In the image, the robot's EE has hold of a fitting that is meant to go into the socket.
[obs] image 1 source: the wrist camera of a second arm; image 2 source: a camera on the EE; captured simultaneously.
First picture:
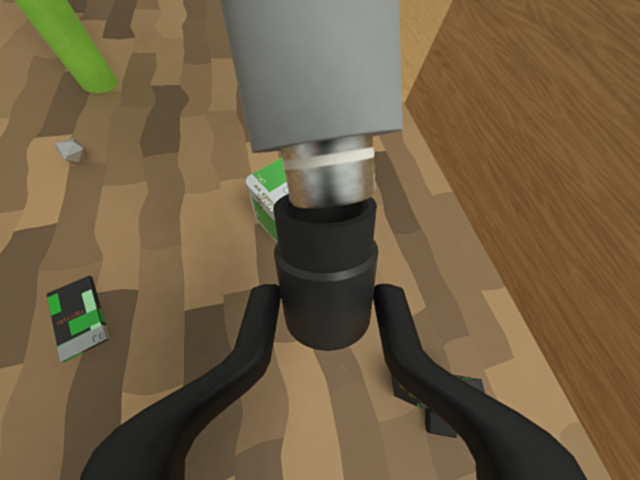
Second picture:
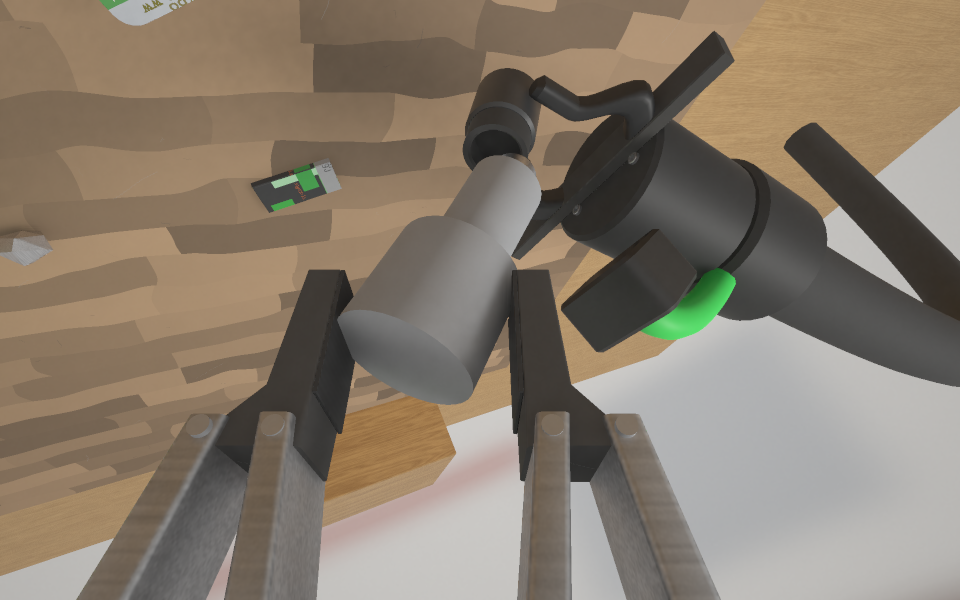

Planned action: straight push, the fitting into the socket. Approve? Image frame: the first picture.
Not yet. Tilt the fitting's tail end 6° to the right and 11° toward the viewer, pivoting on its tip. Move the fitting 1.7 mm to the left and 8.7 mm away from the viewer. Then guide it straight in.
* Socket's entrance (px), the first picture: (324, 203)
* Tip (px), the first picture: (332, 197)
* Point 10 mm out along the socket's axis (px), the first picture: (323, 159)
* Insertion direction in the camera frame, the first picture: [0.03, 0.85, 0.53]
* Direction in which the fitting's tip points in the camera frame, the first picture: [0.14, 0.93, 0.35]
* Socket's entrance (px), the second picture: (494, 154)
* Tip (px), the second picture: (515, 171)
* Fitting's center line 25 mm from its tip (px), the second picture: (489, 215)
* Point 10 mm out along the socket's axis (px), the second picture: (490, 171)
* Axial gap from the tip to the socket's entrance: 4.8 mm
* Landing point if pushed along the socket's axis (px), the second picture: (517, 163)
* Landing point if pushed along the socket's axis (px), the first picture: (332, 220)
